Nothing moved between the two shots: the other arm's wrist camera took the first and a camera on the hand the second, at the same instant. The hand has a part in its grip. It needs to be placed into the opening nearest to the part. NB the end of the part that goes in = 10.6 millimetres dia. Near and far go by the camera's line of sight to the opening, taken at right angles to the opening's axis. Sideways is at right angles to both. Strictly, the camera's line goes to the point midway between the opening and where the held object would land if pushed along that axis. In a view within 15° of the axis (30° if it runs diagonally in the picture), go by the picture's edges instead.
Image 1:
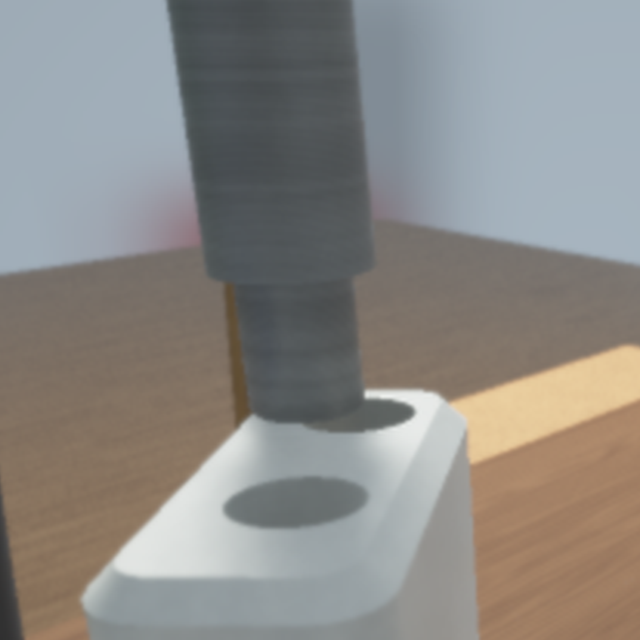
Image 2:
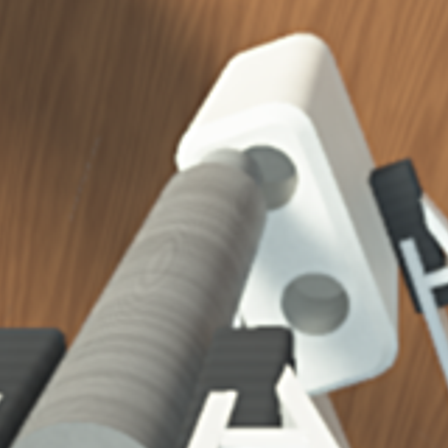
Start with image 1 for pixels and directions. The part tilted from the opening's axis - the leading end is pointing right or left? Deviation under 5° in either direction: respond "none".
none

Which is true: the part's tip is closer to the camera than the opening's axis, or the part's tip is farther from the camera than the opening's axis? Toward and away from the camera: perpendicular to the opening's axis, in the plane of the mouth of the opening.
Farther

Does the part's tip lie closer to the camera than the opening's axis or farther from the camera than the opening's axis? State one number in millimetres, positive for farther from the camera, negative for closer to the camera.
2.8

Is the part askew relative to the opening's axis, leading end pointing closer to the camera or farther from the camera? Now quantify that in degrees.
0°
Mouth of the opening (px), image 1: (357, 414)
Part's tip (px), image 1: (308, 407)
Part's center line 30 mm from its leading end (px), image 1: (268, 64)
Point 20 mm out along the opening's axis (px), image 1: (337, 192)
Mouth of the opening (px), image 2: (263, 178)
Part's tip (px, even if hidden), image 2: (228, 179)
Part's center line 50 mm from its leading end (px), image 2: (154, 344)
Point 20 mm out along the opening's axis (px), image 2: (244, 230)
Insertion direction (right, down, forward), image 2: [0.03, -0.27, 0.96]
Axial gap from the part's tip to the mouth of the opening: 0.2 mm
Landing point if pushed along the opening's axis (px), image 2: (228, 179)
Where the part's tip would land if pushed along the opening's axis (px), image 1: (309, 409)

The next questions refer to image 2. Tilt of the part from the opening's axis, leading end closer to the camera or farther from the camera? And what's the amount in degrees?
0°

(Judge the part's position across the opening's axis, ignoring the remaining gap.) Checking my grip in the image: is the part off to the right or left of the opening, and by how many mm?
Left, 4.7 mm

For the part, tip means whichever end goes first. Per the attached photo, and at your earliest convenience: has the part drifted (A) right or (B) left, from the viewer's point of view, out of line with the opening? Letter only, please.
B
